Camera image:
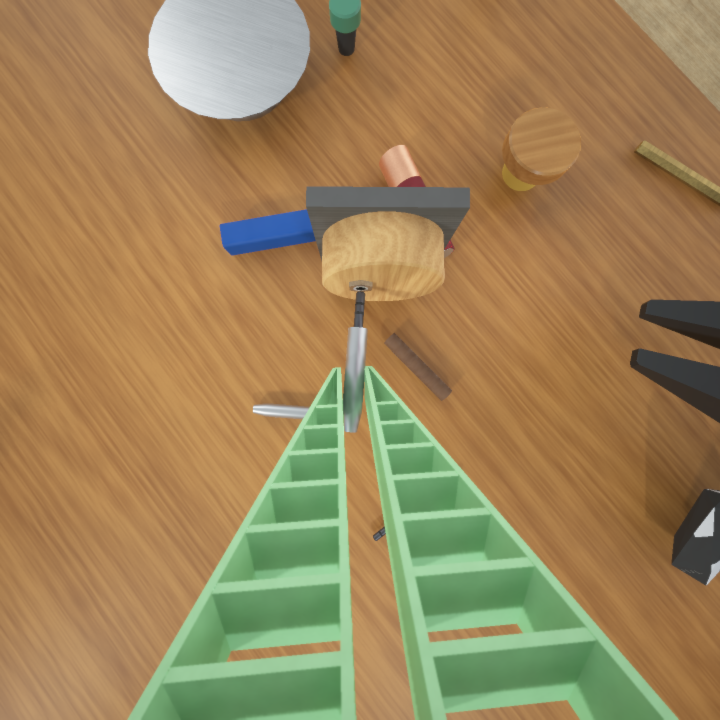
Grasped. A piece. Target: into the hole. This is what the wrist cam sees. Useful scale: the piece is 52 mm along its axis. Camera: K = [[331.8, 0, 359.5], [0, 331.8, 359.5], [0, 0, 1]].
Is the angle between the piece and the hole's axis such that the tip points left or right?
right
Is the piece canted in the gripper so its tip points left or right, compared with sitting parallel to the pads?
right
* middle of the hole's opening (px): (360, 288)
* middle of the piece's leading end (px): (360, 292)
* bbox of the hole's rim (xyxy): [355, 287, 365, 290]
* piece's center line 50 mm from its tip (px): (350, 426)
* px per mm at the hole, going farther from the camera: 0.8
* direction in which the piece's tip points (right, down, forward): [0.07, -0.99, 0.08]
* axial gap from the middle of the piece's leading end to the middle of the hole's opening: 0.1 cm
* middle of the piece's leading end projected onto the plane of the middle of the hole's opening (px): (360, 289)
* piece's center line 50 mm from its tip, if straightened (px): (360, 427)
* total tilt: 4°
